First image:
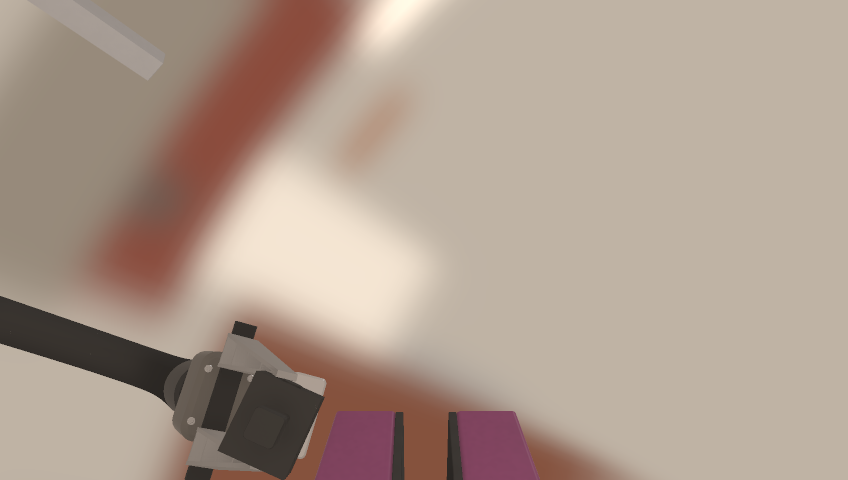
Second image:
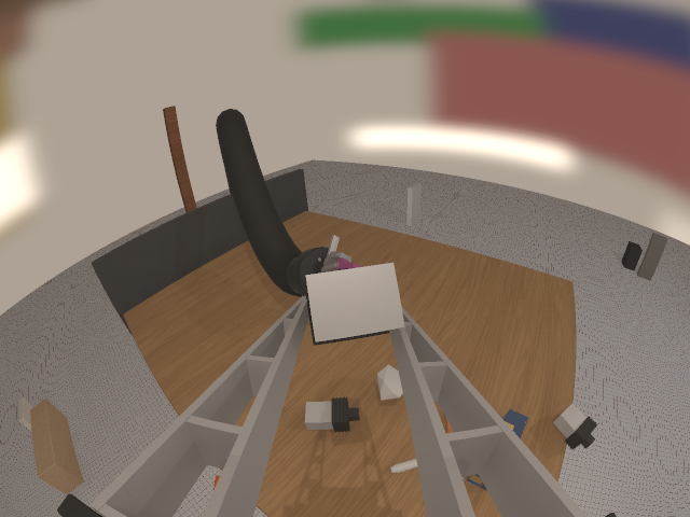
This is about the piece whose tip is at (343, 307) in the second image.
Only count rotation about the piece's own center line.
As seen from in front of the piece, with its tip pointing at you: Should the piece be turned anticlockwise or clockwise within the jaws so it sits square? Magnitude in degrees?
Anticlockwise, 11°
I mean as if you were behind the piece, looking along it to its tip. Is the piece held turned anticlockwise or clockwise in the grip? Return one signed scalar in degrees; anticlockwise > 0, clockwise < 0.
11
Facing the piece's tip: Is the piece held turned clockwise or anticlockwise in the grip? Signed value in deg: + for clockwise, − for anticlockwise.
11
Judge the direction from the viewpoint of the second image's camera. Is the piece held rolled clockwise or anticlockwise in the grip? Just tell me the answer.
Anticlockwise
